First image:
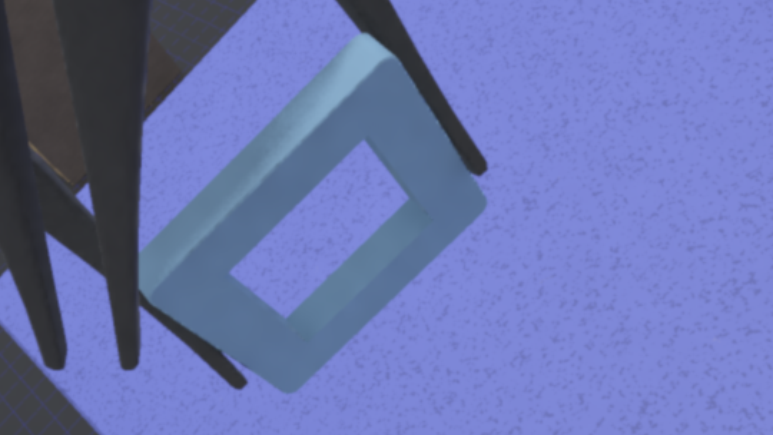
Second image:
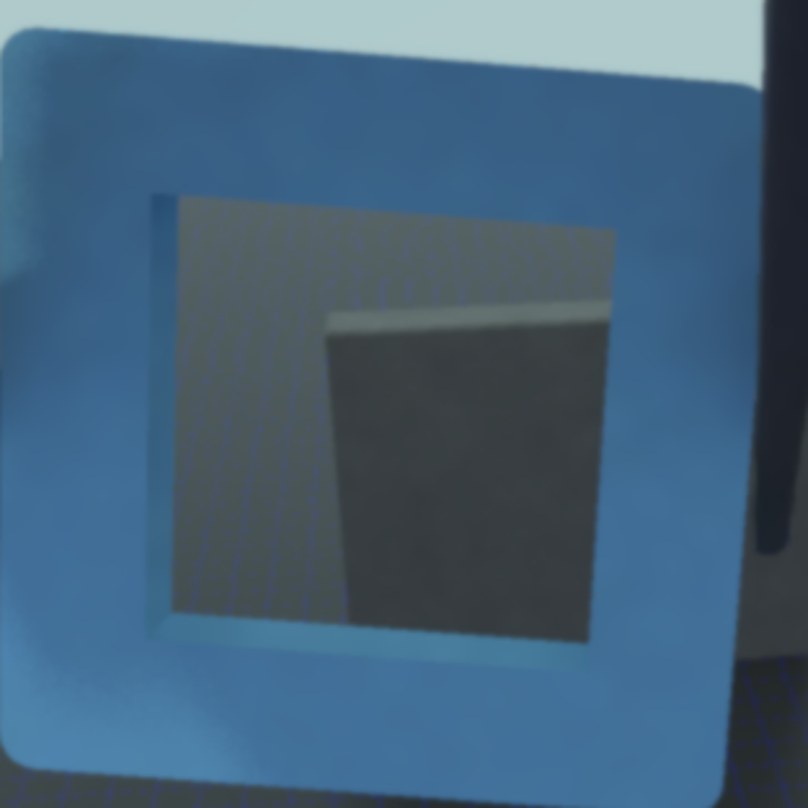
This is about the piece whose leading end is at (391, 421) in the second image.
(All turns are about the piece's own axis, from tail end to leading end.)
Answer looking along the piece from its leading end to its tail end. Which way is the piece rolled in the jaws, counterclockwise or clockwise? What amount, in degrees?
Counterclockwise, 4 degrees
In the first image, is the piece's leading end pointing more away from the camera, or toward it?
Toward
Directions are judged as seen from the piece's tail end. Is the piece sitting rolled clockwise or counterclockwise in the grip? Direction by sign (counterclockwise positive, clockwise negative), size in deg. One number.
-4
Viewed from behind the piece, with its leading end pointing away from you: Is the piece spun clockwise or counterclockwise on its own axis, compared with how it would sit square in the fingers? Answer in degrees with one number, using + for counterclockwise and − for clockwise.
-4
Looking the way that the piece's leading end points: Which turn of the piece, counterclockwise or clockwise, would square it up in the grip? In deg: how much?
Counterclockwise, 4 degrees
